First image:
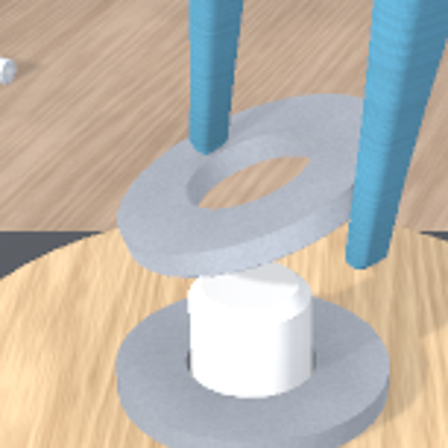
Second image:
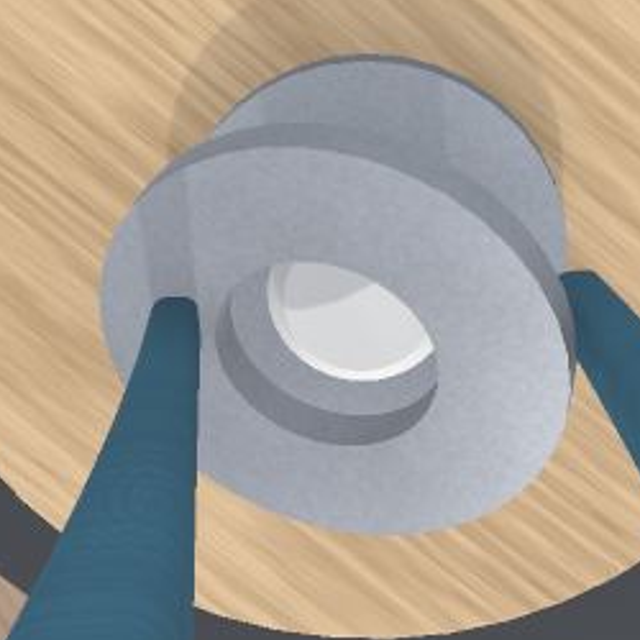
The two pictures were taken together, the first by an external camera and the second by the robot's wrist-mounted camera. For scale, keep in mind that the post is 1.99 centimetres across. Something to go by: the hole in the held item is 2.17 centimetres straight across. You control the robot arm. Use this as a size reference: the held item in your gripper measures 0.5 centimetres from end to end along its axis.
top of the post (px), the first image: (249, 283)
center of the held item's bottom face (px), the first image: (258, 193)
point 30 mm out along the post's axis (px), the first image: (245, 115)
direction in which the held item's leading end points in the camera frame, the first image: [0.41, 0.82, 0.40]
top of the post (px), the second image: (358, 302)
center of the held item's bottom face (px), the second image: (337, 327)
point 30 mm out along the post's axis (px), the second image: (336, 425)
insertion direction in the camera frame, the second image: [0.13, -0.33, 0.94]
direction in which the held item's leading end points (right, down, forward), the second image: [0.31, -0.56, 0.77]
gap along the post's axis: 15 mm
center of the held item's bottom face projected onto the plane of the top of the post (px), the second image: (348, 274)
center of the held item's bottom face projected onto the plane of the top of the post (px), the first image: (260, 274)
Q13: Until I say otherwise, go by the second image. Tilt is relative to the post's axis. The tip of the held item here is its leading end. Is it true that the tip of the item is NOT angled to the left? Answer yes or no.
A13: yes
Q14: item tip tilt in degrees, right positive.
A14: 9
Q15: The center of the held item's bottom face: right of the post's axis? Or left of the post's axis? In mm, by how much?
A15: left, 2 mm
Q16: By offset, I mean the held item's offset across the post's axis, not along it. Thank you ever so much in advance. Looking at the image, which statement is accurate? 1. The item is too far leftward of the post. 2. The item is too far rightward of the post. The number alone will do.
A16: 1
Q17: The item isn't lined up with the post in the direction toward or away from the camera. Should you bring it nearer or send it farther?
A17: Farther
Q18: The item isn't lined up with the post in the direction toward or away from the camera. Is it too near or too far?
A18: Too near
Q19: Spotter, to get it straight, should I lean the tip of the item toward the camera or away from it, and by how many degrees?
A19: Away from the camera, 18°
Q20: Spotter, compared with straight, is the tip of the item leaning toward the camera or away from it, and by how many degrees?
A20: Toward the camera, 18°
